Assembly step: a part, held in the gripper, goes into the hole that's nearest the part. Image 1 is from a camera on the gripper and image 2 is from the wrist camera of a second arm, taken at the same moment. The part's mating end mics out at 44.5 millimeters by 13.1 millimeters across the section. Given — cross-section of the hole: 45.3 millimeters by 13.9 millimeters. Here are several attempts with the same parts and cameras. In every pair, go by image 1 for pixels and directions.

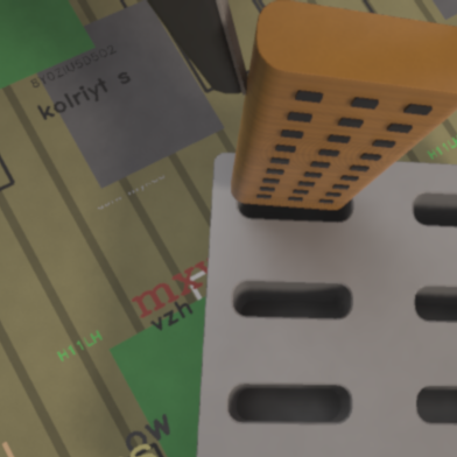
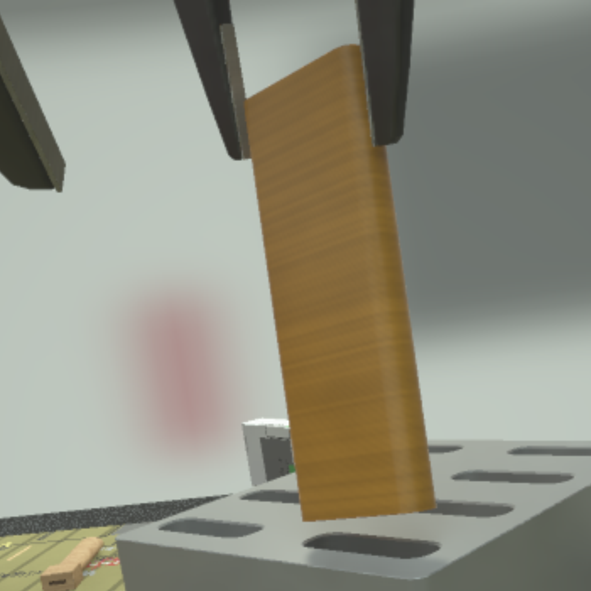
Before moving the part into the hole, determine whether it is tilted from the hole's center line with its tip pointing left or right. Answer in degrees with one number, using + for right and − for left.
-7
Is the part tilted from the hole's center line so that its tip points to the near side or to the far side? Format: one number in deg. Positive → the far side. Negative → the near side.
+8
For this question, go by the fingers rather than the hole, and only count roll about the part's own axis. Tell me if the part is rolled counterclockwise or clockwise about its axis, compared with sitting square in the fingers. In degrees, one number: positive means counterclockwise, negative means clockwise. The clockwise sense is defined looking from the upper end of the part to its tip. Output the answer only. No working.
-2
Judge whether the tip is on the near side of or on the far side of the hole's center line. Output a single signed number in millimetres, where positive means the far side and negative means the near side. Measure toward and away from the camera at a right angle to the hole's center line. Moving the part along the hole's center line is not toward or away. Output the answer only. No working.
+1.8
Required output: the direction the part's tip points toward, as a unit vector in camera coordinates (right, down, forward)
[-0.23, 0.06, 0.97]

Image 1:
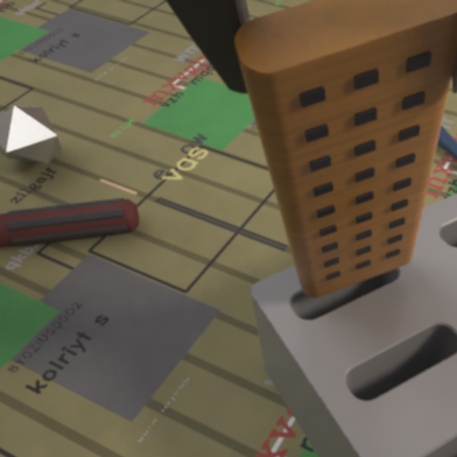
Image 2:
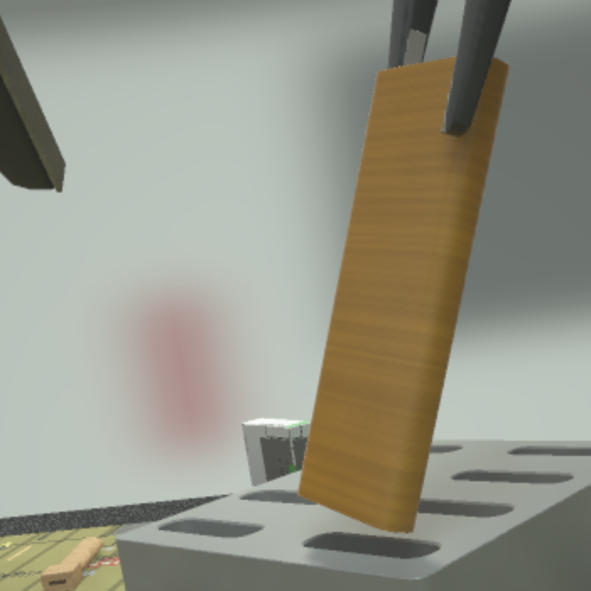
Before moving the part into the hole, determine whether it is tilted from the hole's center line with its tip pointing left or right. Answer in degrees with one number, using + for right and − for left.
+1
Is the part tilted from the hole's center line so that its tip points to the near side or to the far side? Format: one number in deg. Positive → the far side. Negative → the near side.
+20
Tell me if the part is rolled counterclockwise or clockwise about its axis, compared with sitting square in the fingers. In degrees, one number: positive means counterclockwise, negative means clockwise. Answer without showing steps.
+21
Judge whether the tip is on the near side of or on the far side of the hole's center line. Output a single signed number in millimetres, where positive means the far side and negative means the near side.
+2.4
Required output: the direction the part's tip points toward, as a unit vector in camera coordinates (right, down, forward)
[0.01, 0.35, 0.94]

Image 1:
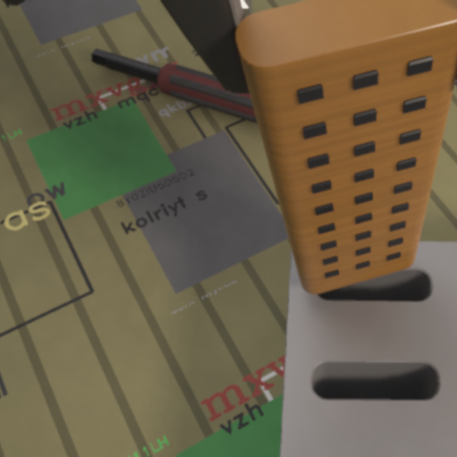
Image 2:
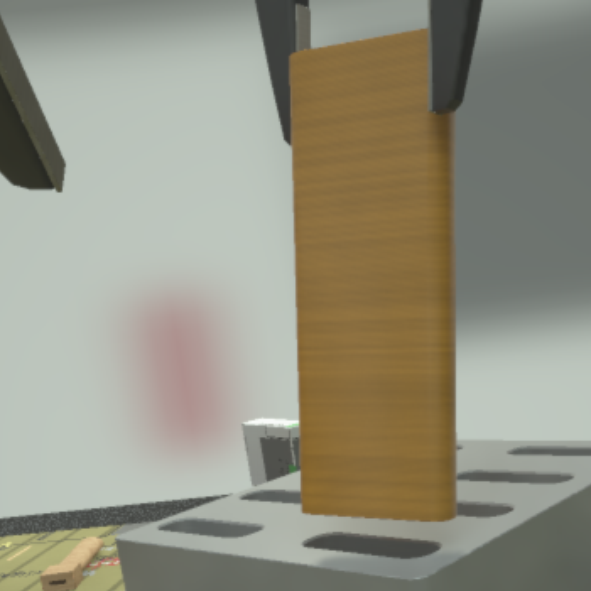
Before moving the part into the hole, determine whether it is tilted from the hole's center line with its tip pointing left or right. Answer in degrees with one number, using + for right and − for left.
+2
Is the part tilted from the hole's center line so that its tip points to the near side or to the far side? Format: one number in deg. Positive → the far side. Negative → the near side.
+8
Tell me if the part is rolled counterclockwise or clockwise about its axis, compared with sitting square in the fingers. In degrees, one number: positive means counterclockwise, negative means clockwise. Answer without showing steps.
+17
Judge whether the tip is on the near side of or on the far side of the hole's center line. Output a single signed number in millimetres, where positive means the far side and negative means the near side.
+1.6
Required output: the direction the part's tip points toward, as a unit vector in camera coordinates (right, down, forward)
[0.01, 0.35, 0.94]

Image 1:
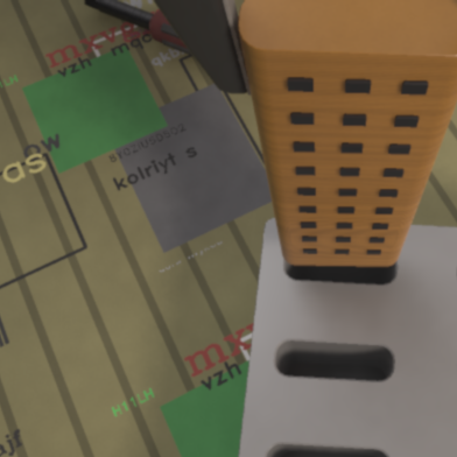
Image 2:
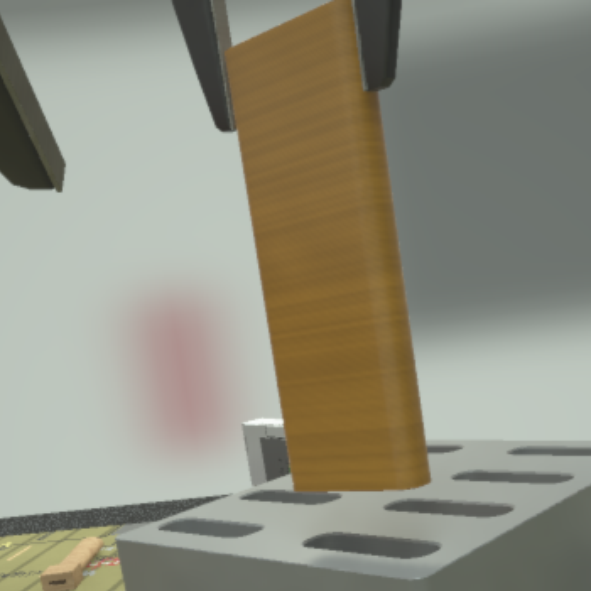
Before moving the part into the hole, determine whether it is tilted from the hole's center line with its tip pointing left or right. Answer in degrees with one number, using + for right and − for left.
-2
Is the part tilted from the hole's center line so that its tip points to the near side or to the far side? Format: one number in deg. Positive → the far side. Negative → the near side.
+3
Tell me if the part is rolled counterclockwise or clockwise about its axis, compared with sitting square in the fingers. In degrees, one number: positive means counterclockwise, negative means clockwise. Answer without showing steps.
0
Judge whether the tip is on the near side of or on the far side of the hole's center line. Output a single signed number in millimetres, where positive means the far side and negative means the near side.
0.0
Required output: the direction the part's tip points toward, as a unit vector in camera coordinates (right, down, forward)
[-0.05, 0.29, 0.96]

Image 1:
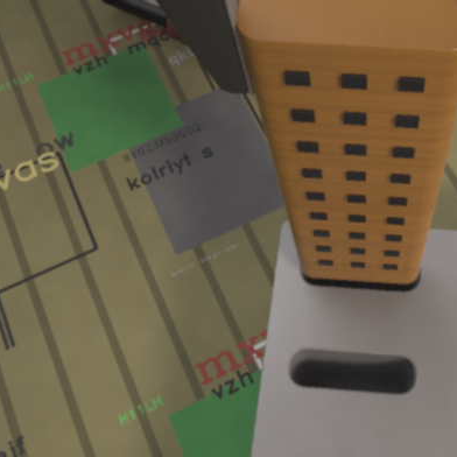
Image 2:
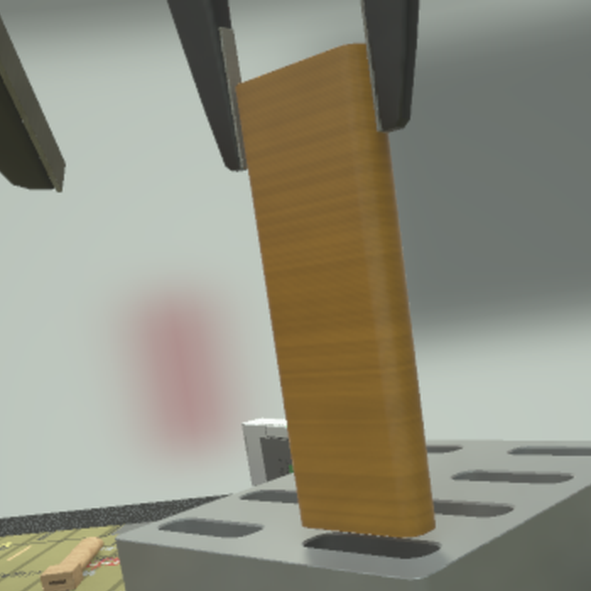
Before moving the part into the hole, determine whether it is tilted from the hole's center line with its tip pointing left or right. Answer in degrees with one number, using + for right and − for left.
0
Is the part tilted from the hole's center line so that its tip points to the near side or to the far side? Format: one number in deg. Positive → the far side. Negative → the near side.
0
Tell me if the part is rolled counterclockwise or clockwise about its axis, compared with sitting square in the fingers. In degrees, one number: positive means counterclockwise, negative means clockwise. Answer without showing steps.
-5
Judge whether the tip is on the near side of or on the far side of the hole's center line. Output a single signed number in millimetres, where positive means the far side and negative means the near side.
+0.2
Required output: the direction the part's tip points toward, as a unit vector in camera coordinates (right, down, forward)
[0.02, 0.35, 0.94]

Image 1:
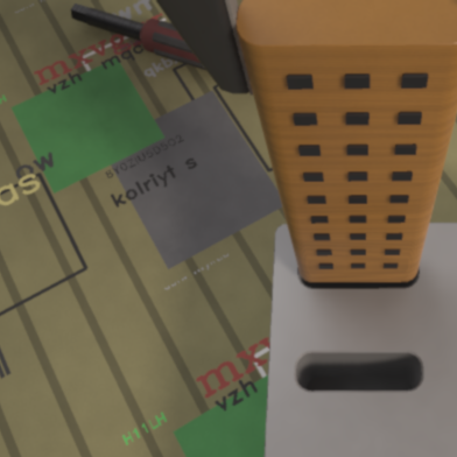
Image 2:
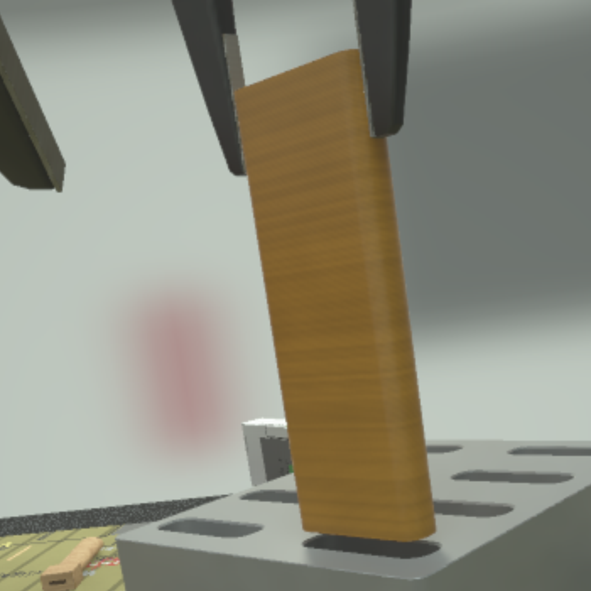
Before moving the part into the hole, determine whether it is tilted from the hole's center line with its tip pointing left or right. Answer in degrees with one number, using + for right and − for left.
0
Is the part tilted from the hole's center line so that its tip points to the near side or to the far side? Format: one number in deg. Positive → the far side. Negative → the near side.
0
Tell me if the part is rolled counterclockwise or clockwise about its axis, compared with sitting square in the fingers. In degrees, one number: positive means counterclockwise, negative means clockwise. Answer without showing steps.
0
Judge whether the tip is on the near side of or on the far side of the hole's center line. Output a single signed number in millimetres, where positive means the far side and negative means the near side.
0.0
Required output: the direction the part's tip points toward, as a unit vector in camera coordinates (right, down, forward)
[0.01, 0.35, 0.94]
